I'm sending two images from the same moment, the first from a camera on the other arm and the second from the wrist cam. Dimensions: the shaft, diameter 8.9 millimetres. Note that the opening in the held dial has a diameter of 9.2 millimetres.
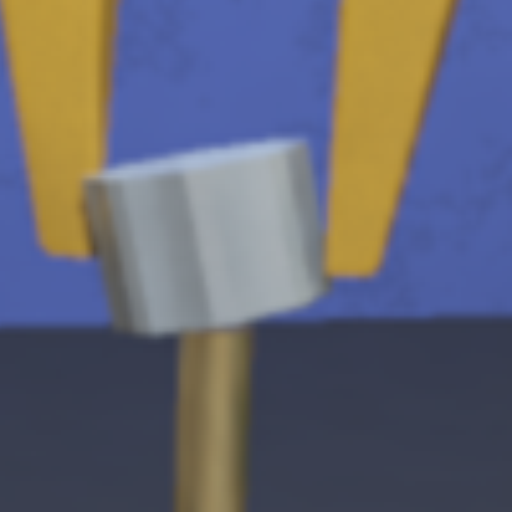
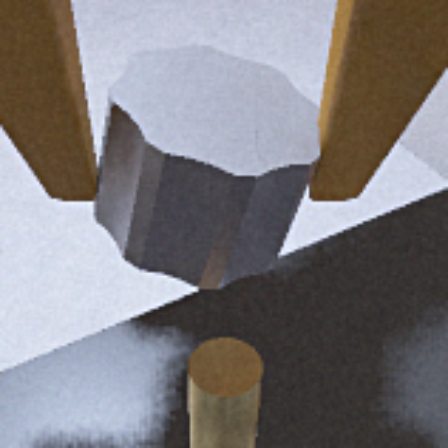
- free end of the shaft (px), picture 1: [216, 327]
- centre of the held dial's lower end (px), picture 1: [224, 310]
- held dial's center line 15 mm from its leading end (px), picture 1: [199, 180]
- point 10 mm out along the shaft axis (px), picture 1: [219, 246]
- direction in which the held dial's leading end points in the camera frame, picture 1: [0.15, 0.97, 0.21]
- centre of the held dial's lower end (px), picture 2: [190, 219]
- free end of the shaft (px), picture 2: [225, 366]
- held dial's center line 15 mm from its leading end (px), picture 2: [217, 121]
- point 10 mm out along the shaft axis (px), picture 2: [227, 309]
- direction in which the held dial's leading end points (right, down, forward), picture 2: [-0.22, 0.64, 0.74]
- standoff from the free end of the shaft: 5.7 mm
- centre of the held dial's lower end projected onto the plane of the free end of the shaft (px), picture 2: [190, 251]
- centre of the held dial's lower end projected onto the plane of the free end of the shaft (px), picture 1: [223, 359]
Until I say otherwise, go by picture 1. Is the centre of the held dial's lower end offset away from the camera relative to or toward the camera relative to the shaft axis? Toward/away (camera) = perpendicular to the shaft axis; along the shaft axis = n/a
toward
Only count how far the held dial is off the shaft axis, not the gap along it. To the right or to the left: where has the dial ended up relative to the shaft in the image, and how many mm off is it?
To the right, 0.9 mm
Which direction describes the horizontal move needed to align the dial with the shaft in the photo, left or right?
Left
